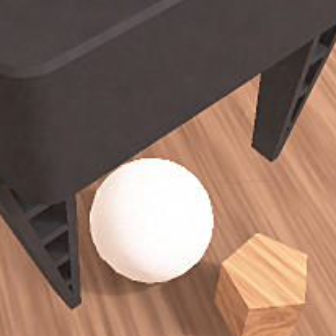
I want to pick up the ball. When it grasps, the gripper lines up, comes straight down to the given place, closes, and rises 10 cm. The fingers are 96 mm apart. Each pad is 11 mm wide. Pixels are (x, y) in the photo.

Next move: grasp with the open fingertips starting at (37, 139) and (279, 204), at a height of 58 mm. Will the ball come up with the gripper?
No.
